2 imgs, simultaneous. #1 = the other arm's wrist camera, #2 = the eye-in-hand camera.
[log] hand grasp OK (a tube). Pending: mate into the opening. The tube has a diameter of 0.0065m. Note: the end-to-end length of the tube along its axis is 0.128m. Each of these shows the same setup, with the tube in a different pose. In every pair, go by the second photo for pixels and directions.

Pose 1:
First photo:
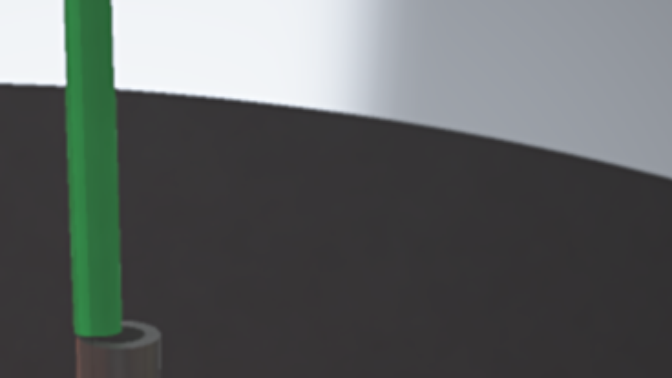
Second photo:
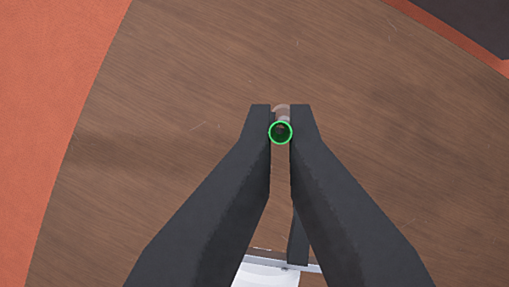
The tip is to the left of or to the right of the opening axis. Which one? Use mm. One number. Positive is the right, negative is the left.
-2.9
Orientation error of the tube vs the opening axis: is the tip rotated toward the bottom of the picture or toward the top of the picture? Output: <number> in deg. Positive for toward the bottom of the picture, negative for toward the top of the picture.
6
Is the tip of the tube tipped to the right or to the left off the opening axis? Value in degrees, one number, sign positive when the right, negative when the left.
0
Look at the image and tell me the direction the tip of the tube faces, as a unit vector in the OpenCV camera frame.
[0.02, 0.07, 1.00]
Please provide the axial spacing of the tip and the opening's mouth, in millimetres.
0.7 mm

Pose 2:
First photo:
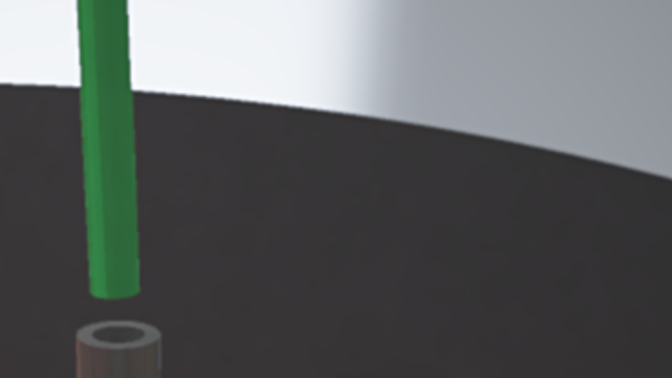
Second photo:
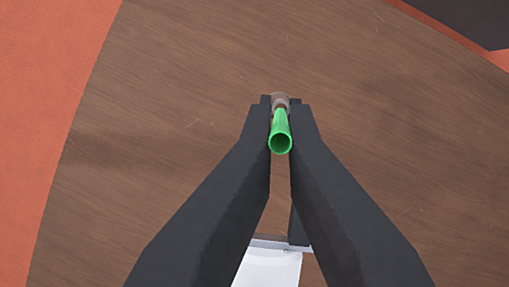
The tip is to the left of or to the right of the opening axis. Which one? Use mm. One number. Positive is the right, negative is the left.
-0.7
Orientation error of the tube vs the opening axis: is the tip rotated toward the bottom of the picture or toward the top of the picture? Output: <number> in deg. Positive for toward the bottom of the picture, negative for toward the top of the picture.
-1
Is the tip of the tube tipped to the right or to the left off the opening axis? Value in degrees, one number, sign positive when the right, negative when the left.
2
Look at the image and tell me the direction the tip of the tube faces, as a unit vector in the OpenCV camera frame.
[0.02, -0.03, 1.00]
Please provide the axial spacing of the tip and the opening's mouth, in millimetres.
6.9 mm
